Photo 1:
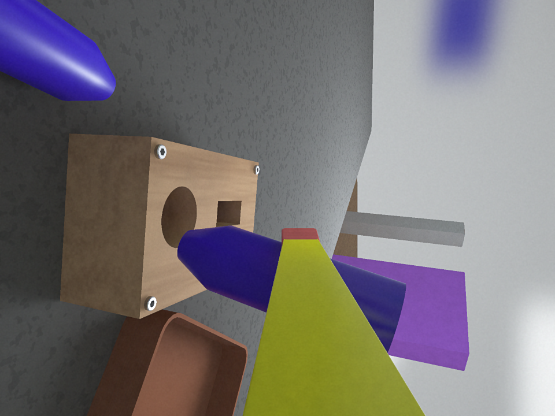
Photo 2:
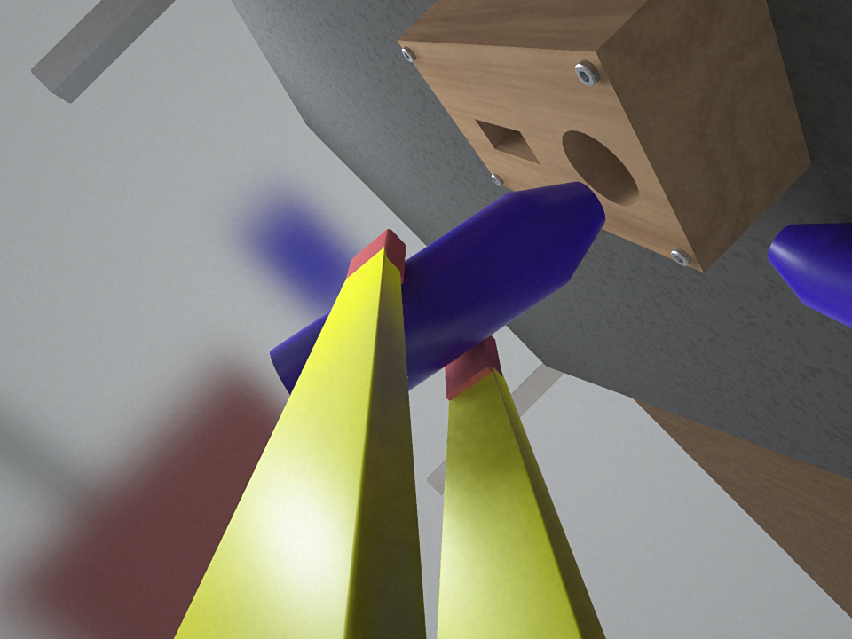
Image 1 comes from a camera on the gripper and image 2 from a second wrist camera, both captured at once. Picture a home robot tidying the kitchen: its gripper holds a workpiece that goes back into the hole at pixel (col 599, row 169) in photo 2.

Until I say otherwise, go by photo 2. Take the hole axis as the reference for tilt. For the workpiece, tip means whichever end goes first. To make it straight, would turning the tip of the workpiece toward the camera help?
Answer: Yes
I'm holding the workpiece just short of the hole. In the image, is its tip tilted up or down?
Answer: Down
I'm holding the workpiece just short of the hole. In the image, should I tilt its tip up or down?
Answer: Up
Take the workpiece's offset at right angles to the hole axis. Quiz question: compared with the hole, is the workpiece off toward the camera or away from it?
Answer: Toward it
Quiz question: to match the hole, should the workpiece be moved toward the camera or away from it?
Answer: Away from it
